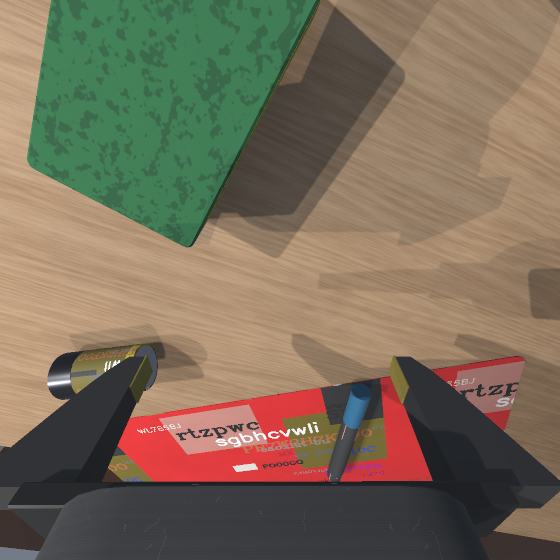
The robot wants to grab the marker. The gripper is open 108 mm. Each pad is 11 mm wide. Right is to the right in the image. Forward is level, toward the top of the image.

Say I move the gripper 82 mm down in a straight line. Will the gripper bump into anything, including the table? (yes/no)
yes
